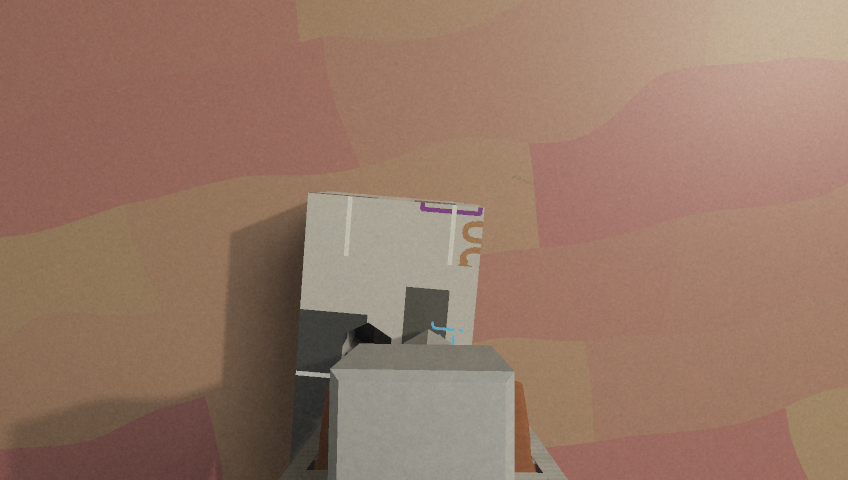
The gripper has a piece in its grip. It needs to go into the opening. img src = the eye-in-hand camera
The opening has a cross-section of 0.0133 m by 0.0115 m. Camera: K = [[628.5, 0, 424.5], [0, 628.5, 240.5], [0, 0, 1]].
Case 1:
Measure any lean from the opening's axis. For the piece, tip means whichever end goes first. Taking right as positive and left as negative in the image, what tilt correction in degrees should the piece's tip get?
-1.8°

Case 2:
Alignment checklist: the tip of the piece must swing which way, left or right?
left

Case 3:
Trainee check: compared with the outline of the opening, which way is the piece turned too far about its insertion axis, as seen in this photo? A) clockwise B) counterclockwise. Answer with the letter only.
B

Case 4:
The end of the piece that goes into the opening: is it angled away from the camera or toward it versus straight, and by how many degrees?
Away from the camera, 8.3°

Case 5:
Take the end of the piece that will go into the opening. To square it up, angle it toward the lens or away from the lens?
Toward the lens

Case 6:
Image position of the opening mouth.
[366, 349]

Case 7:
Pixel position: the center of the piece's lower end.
[428, 356]

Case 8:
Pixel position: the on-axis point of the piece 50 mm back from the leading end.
[425, 396]

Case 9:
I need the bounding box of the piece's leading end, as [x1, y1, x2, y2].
[403, 330, 452, 383]

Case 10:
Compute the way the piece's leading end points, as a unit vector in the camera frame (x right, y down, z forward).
[0.01, 0.06, 1.00]

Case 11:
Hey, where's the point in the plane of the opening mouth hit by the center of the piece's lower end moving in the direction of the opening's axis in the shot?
[428, 352]

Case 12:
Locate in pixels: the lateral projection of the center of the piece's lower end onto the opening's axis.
[364, 353]

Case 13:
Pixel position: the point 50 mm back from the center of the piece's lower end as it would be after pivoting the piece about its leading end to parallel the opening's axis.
[425, 444]
